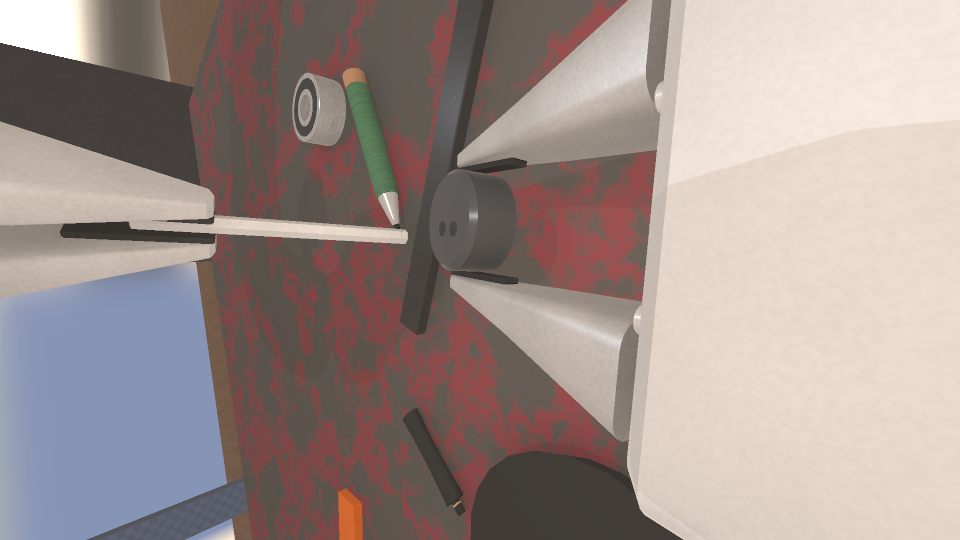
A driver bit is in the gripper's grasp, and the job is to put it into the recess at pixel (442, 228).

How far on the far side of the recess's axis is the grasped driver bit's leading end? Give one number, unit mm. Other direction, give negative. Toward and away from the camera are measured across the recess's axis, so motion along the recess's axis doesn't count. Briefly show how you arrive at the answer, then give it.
Tip at (406, 236), recess at (442, 228)
Gap along the axis ≈ 11.0 mm
Pushed straight in, it lands at (436, 238)
Its miss has a component of 5.5 px farther from the camera
Scale that way ≈ 1.2 px/mm
Offset = 5.5 / 1.2 = 4.6 mm
So: +4.6

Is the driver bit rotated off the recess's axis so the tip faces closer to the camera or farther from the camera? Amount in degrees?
0°

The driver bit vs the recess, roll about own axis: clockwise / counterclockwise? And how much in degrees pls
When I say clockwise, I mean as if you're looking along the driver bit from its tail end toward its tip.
Can't tell exactly from this view: probably between 24° clockwise and 8° counterclockwise. A closer look or another angle would help.
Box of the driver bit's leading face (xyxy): [403, 229, 408, 243]
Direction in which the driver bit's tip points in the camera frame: [0.86, 0.02, 0.51]
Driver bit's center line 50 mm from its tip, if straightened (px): (228, 225)
